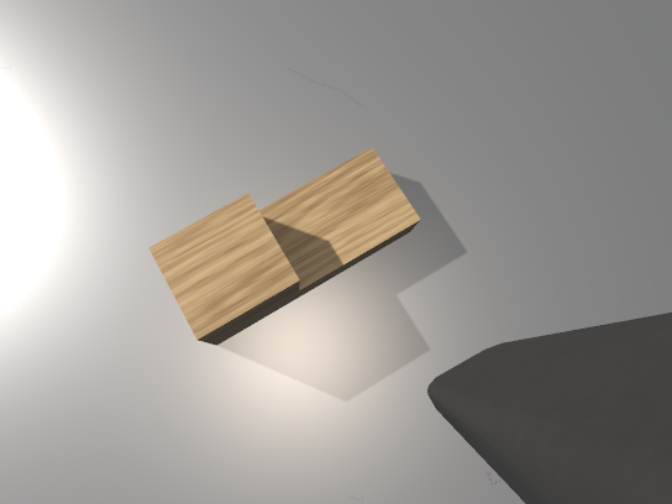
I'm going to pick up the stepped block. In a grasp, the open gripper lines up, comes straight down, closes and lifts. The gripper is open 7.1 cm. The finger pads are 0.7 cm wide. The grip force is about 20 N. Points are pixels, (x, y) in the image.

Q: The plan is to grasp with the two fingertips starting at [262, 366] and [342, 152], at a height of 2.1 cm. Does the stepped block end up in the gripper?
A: No.
